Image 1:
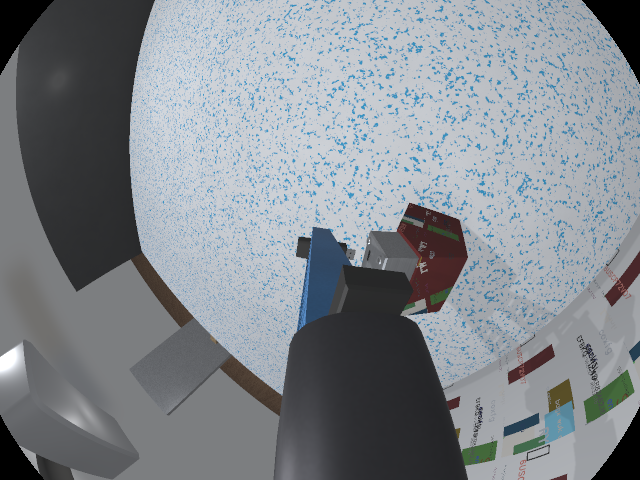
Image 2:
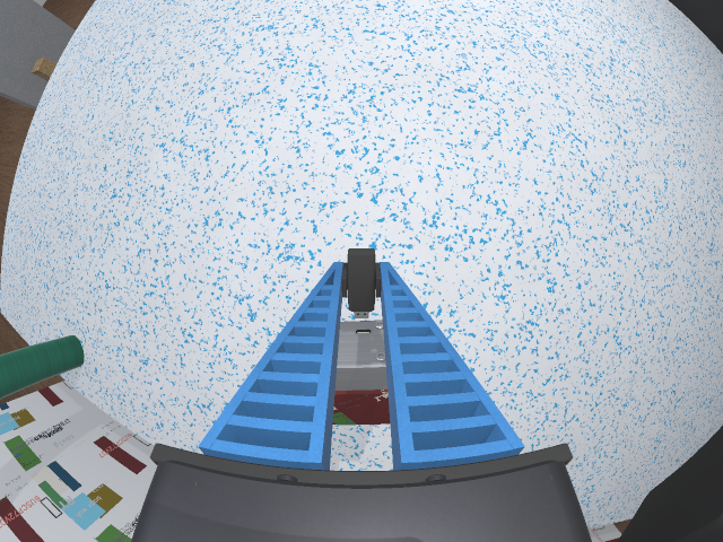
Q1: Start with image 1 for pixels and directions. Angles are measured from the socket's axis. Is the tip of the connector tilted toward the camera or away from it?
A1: toward
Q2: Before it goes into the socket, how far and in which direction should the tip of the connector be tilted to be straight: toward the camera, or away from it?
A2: 3° away from the camera
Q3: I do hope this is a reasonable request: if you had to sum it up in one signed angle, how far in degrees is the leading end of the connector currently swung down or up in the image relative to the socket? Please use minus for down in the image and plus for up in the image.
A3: -7°
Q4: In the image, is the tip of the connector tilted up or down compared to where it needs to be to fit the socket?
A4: down
